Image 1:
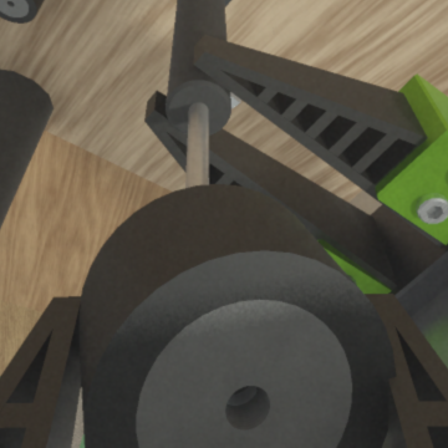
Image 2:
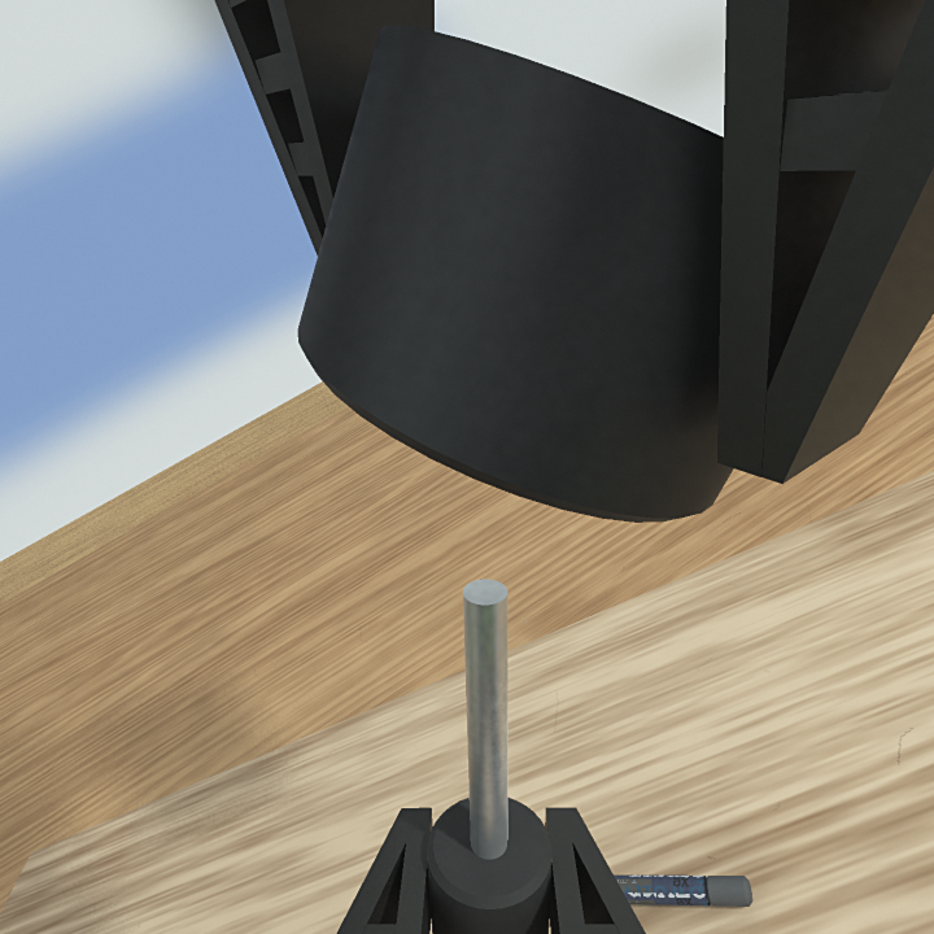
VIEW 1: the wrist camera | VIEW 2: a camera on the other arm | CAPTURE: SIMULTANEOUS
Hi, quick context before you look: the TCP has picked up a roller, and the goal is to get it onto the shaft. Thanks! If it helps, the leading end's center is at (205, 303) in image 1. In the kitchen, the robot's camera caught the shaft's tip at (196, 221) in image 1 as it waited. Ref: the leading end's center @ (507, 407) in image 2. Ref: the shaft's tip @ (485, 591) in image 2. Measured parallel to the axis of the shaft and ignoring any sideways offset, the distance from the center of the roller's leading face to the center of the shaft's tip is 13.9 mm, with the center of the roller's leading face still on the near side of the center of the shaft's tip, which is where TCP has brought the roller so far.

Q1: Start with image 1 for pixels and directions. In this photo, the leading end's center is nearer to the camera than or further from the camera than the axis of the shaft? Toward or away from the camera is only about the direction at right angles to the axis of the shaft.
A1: nearer
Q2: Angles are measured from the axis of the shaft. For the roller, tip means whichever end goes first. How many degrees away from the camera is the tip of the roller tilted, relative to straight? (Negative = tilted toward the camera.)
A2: 18.2°
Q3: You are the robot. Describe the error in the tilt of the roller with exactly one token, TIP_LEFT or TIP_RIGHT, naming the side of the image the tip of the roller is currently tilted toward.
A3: TIP_LEFT
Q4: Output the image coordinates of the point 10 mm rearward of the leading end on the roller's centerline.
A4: (228, 361)
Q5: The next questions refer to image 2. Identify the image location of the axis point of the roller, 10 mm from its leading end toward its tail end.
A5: (572, 252)
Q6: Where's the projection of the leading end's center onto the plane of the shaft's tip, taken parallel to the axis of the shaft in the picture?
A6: (507, 593)
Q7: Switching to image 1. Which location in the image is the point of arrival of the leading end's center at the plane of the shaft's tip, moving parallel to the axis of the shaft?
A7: (205, 214)
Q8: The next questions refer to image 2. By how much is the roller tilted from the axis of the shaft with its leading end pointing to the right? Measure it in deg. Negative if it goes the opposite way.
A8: -21.9
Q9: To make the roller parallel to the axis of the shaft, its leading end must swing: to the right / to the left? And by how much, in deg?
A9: 21.9° right
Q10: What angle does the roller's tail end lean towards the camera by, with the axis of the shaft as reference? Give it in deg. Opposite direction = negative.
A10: -1.2
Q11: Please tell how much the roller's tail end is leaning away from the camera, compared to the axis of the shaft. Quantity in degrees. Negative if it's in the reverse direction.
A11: 1.2
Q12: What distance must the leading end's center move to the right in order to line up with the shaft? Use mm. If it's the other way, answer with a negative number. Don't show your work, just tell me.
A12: -2
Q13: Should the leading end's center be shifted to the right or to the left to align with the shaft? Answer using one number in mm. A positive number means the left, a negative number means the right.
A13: 2
